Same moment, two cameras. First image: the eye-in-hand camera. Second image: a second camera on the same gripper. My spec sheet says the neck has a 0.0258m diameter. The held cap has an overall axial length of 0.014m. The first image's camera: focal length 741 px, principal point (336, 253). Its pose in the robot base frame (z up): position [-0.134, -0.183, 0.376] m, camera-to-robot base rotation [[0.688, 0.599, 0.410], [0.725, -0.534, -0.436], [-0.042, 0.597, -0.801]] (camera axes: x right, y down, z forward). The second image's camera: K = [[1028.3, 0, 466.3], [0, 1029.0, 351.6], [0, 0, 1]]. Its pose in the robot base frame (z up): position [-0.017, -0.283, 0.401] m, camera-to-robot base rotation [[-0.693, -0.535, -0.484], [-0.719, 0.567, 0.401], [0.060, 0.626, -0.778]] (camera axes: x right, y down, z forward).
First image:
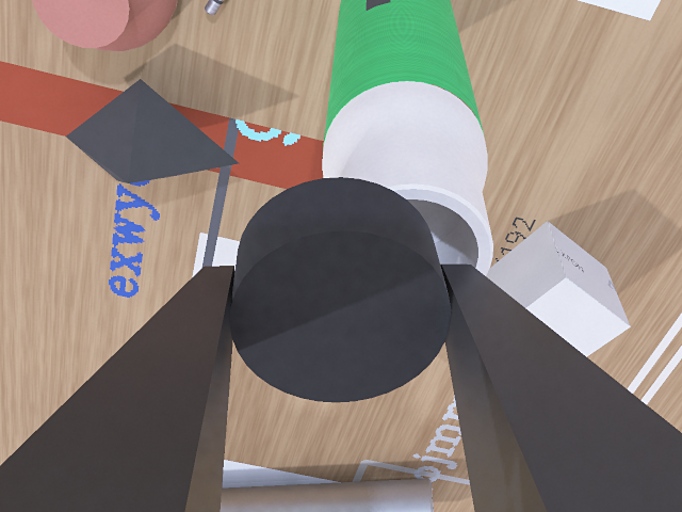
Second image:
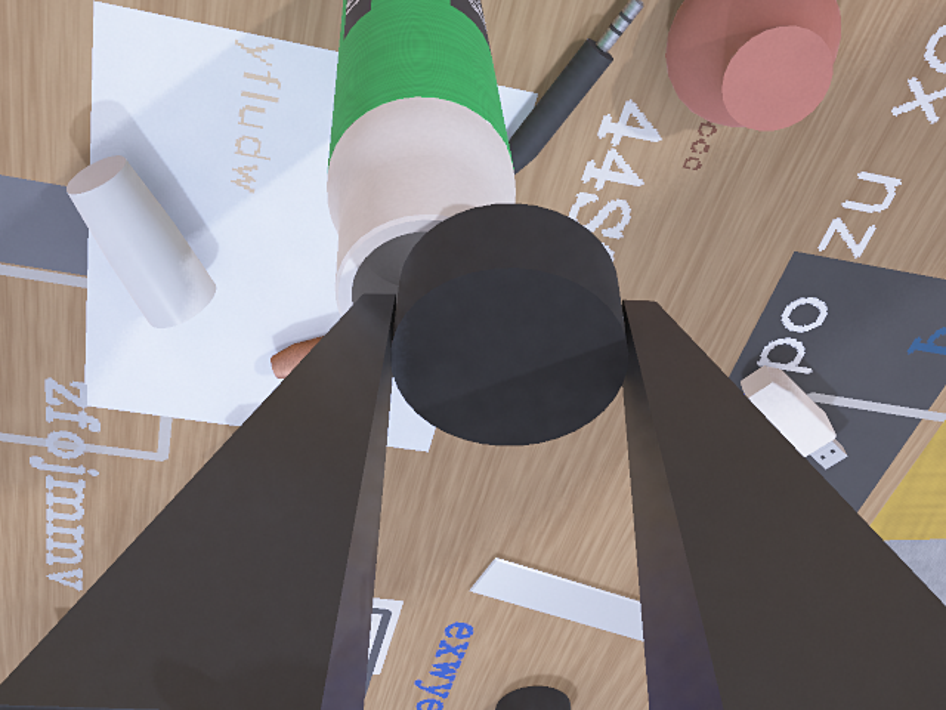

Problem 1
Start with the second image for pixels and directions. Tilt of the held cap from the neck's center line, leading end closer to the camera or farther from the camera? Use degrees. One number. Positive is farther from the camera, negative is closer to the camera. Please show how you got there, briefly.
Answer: If it were straight, the held cap would be seen about 36° from end-on
It's seen about 38° from end-on
Its rear end leans 38 - 36 = 2° farther from the camera, so its leading end points closer to the camera
Answer: -2

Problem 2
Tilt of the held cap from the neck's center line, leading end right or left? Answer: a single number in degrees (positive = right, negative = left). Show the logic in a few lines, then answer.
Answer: Leading end at (508, 295)
10 mm back along its center line: (508, 341)
If it were straight, that would be at (515, 339)
The difference has a component of 6.6 px left
At about 7.56 px/mm, that's 6.6 / 7.56 = 0.9 mm
Its rear end leans asin(0.9 / 10) = 5° that way, so its leading end points right
Answer: 5
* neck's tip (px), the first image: (409, 256)
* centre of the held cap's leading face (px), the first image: (336, 263)
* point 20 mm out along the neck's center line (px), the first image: (415, 346)
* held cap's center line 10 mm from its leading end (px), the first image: (339, 304)
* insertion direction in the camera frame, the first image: [0.04, -0.60, 0.80]
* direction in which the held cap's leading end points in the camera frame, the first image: [-0.04, -0.57, 0.82]
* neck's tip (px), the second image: (426, 295)
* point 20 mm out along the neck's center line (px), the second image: (431, 388)
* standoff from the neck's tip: 1.5 mm
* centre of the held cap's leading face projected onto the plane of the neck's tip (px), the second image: (507, 288)
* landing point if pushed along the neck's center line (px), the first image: (336, 257)

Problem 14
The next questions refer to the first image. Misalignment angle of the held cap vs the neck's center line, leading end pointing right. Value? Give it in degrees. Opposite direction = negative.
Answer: -5

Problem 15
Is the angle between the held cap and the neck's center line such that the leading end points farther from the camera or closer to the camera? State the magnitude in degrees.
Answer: farther, 2°
